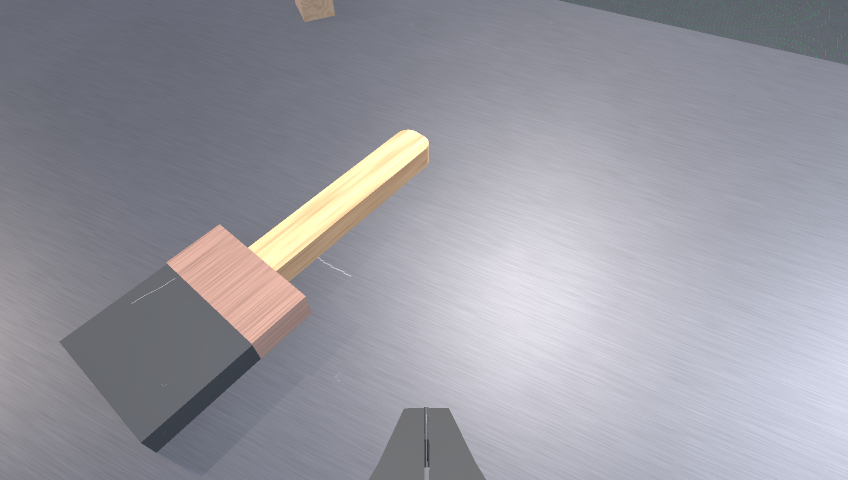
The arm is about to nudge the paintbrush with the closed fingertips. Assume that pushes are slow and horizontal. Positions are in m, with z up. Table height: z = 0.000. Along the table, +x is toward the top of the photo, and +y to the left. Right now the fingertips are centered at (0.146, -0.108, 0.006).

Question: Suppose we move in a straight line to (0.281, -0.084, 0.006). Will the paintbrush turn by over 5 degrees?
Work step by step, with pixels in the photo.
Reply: The push goes from (426, 419) to (378, 146).
In the photo, it goes mostly up.
The center of mass is at (254, 275).
The push's line passes right of the center of mass.
Pushing up, right of the center of mass, turns it counterclockwise.
Answer: Yes.
